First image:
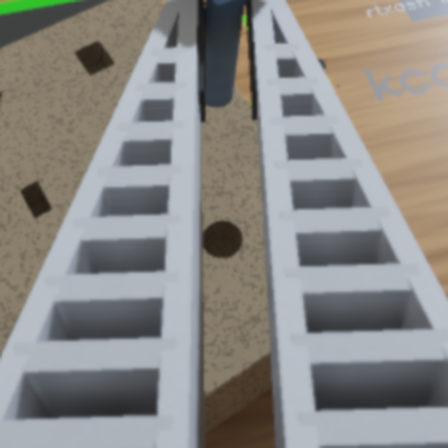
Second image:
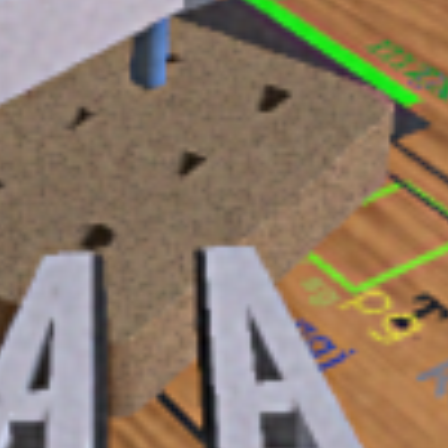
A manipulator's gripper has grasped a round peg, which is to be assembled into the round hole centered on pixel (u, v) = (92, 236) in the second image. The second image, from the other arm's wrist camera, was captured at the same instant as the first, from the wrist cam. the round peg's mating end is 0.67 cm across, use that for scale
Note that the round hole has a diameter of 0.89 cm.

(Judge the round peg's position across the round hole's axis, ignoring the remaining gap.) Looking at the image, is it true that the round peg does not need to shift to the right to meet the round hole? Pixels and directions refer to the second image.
Yes
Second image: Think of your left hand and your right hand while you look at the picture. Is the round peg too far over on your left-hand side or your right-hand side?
It's too far over on the right-hand side.
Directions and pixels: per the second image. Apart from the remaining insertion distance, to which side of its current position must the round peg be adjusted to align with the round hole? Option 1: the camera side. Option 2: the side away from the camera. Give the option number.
1
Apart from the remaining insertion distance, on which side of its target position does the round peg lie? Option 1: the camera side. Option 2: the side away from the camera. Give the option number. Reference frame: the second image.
2
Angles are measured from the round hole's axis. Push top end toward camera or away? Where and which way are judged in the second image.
away
